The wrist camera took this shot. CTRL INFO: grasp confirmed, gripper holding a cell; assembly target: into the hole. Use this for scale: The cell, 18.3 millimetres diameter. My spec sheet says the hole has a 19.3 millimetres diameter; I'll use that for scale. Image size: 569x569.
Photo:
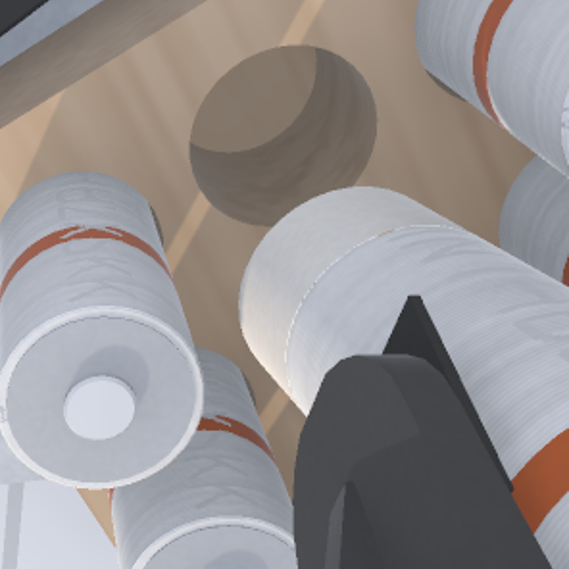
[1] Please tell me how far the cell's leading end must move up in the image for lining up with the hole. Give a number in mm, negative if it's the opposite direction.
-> 4.8
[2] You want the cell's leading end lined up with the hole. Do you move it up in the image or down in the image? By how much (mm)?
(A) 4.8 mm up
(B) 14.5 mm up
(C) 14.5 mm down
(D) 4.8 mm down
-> A
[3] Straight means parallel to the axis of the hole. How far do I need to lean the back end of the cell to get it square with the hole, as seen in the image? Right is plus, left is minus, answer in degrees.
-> -6.5°
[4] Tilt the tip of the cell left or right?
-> Right
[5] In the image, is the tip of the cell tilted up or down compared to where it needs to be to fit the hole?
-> down
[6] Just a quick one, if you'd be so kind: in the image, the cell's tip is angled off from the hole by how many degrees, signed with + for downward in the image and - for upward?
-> +4.9°
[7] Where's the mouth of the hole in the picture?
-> [282, 139]
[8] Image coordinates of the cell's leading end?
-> [341, 290]
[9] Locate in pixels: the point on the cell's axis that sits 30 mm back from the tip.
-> [513, 431]
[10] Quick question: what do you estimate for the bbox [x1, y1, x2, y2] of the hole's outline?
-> [189, 45, 377, 226]
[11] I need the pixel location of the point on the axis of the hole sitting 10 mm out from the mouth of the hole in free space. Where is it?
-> [302, 167]
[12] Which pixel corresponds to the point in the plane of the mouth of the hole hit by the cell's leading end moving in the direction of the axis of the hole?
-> [275, 183]
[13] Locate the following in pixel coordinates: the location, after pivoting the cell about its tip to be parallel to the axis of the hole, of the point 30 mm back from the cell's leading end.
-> [450, 464]
